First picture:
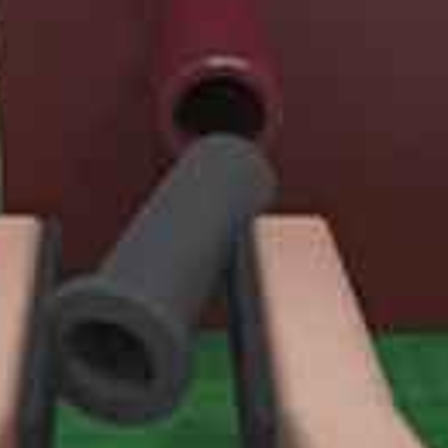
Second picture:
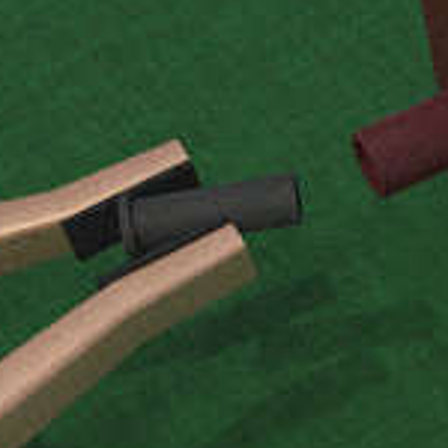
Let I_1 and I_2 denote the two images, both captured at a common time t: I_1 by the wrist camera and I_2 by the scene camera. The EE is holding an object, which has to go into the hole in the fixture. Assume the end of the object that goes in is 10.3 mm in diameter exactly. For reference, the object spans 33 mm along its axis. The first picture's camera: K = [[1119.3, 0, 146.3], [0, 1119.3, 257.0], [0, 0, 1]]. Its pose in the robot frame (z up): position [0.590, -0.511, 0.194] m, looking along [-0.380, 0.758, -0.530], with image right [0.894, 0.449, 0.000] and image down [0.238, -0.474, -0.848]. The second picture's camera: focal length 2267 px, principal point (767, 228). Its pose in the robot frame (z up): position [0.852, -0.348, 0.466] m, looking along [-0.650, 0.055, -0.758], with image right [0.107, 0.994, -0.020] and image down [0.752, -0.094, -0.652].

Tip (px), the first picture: (227, 179)
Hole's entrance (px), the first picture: (219, 118)
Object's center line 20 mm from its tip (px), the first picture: (162, 278)
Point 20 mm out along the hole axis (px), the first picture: (230, 202)
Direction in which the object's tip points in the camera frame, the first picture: [0.35, -0.51, 0.79]
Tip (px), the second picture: (298, 197)
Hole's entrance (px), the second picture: (367, 166)
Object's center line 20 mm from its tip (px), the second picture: (194, 216)
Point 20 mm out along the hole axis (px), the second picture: (274, 208)
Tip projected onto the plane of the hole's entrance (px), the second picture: (367, 166)
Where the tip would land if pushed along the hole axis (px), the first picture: (219, 118)

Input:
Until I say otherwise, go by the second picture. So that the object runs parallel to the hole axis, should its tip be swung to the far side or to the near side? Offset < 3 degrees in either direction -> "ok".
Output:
Far side

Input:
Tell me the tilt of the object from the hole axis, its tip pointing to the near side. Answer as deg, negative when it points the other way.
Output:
+15
